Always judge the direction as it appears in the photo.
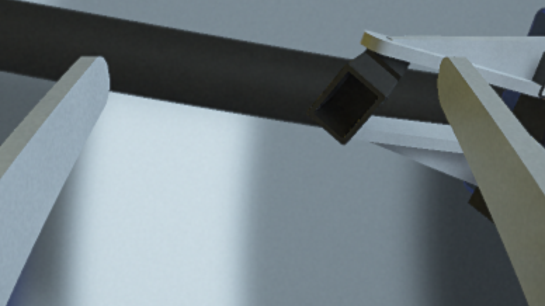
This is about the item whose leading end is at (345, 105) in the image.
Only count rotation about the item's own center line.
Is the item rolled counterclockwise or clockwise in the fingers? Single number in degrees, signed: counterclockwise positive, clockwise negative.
-18
